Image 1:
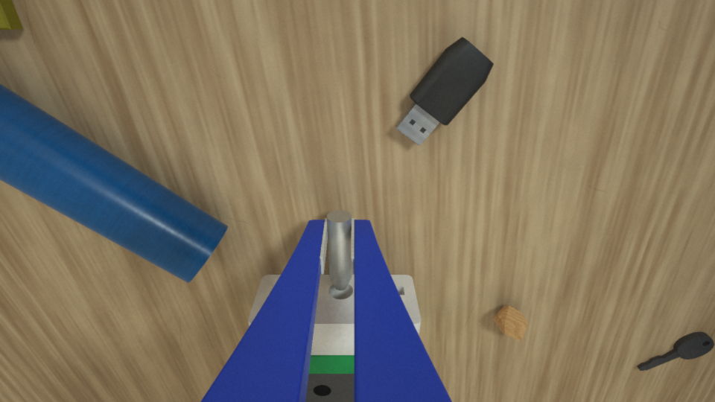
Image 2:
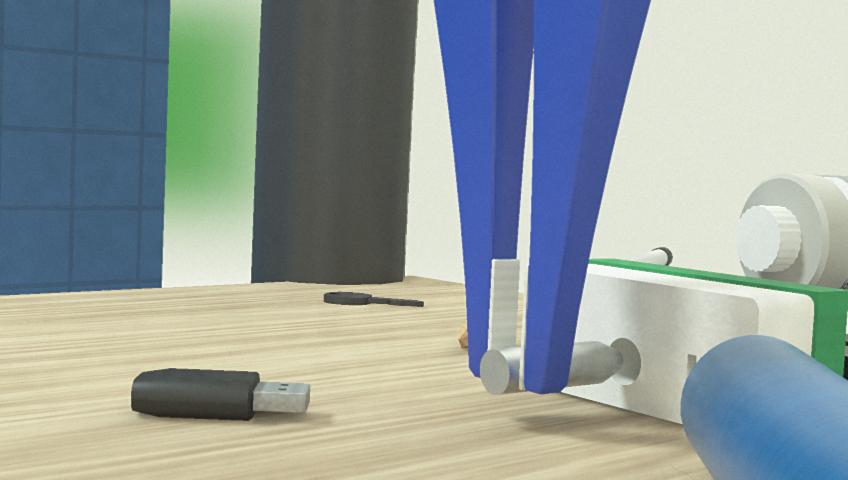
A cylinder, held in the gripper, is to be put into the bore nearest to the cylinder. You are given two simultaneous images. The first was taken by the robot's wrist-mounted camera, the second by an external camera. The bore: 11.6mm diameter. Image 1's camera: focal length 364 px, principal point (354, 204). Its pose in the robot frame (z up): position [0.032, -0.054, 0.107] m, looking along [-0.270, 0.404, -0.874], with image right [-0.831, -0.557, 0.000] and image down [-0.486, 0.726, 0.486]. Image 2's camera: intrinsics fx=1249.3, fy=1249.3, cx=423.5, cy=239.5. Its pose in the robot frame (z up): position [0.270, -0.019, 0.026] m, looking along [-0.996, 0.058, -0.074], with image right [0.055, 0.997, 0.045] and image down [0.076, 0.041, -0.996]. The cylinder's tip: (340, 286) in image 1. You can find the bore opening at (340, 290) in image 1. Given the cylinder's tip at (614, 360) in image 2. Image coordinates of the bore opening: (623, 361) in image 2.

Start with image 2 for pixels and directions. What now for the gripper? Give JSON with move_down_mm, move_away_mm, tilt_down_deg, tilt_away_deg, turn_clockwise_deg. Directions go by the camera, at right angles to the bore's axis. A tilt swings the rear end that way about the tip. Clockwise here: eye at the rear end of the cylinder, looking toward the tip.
{"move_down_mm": 0.4, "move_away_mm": 0.1, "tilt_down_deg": 0, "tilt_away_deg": 0, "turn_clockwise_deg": 0}
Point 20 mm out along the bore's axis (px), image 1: (340, 256)
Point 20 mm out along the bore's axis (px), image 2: (563, 367)
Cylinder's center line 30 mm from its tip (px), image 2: (521, 369)
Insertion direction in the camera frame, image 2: [0.80, -0.01, 0.60]
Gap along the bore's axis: 3.1 mm
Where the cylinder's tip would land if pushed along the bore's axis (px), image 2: (623, 359)
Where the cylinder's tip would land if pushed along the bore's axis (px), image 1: (340, 291)
